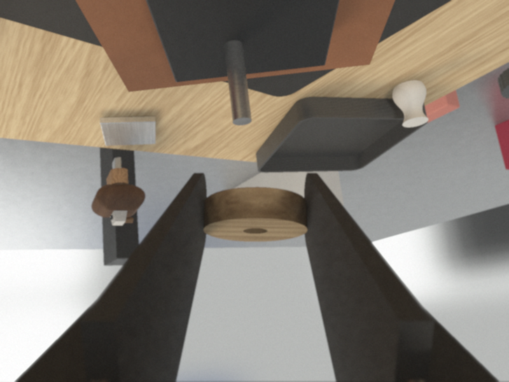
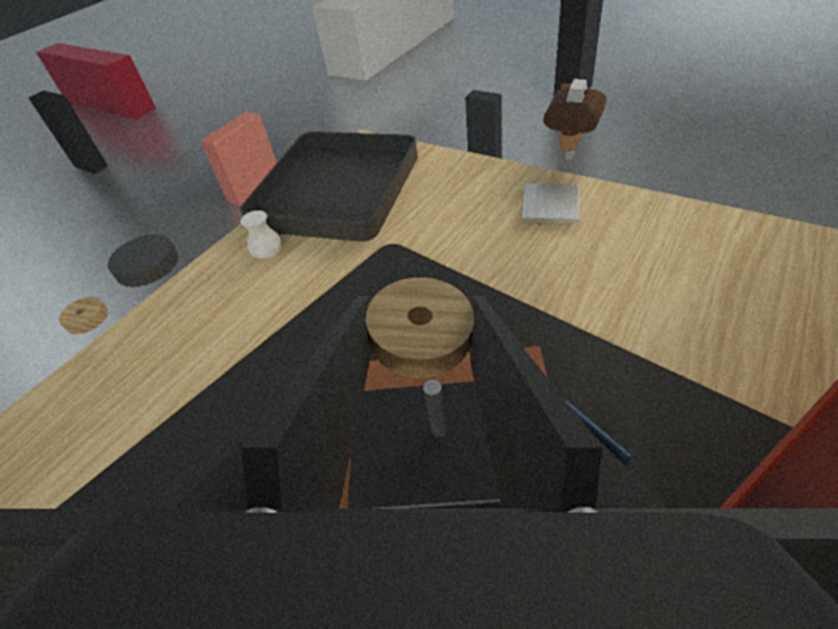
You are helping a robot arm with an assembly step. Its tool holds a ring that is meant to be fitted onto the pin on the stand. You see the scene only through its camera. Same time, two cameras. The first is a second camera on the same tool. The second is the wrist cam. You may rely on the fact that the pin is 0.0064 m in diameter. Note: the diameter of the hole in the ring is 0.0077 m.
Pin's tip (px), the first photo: (242, 121)
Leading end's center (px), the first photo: (255, 202)
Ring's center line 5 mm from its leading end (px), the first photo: (255, 217)
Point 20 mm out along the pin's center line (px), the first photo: (248, 178)
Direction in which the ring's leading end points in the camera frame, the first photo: [0.00, -0.95, 0.30]
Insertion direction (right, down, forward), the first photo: [-0.11, -0.96, 0.26]
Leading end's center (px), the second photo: (420, 335)
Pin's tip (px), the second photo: (432, 387)
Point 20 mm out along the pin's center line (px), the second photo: (426, 351)
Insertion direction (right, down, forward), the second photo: [0.11, 0.68, 0.72]
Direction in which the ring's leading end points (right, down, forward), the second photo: [0.00, 0.66, 0.75]
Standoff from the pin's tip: 28.2 mm
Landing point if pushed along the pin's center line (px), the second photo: (428, 386)
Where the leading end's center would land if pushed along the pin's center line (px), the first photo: (245, 121)
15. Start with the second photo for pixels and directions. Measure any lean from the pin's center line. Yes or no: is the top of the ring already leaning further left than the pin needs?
no
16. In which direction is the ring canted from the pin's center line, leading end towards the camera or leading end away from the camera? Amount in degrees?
2.9 degrees away
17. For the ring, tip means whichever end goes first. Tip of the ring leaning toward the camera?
No
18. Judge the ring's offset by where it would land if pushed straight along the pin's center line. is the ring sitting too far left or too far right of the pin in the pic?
too far left
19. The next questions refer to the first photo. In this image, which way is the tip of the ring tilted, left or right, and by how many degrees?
Right, 6.4 degrees
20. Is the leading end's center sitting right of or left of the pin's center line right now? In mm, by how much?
1.3 mm right
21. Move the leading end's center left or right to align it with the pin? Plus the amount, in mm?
1.3 mm left
